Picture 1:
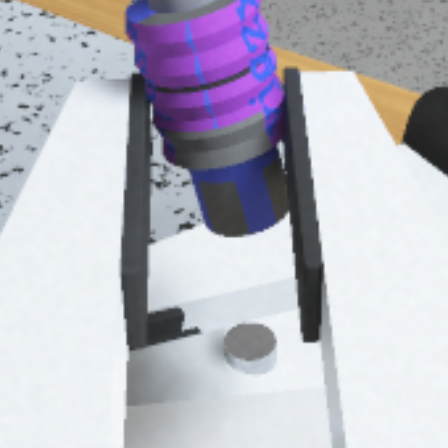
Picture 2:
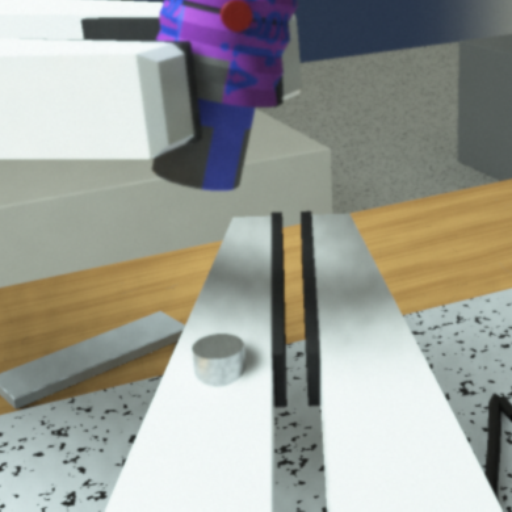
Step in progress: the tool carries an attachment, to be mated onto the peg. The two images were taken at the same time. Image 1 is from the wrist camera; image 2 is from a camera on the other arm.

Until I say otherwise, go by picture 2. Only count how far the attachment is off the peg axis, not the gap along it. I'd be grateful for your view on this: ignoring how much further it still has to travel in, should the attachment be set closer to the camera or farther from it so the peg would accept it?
closer
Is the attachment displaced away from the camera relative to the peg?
Yes
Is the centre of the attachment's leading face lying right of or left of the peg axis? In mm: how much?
left, 1 mm
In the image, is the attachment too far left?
Yes
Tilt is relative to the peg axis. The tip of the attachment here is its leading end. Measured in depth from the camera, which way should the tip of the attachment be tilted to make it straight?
Away from the camera
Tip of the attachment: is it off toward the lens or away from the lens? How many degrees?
Toward the lens, 4°
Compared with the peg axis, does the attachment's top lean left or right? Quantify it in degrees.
right, 15°
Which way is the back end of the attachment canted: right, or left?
It's canted right.
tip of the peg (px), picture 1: (250, 341)
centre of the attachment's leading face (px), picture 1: (248, 212)
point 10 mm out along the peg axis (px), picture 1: (249, 292)
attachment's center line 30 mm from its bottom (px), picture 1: (194, 20)
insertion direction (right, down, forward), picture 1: [0.02, 0.84, 0.54]
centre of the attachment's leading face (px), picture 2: (195, 178)
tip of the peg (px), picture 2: (217, 346)
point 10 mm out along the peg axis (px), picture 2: (213, 286)
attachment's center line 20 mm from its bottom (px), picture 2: (222, 39)
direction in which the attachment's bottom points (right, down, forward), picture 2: [-0.21, 0.95, 0.22]
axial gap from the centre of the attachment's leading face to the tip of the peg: 27 mm
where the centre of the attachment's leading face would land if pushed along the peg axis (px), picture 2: (209, 344)
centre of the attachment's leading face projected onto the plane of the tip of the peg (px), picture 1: (250, 348)
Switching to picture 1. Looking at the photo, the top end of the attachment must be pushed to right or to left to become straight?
right
